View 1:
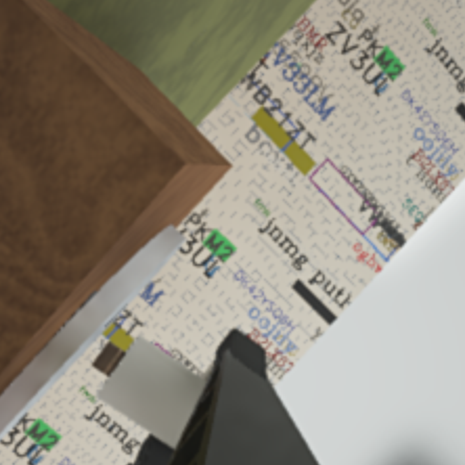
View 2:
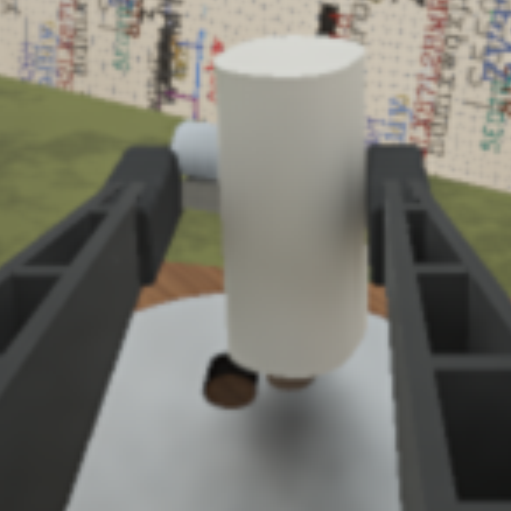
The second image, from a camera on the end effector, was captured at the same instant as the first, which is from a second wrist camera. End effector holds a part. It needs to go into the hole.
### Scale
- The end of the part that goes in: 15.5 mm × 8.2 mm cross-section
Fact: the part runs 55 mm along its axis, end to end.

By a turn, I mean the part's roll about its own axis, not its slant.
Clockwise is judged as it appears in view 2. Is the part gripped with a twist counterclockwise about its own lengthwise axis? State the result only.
no
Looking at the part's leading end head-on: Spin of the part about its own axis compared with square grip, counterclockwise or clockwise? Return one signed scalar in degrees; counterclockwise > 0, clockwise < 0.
20
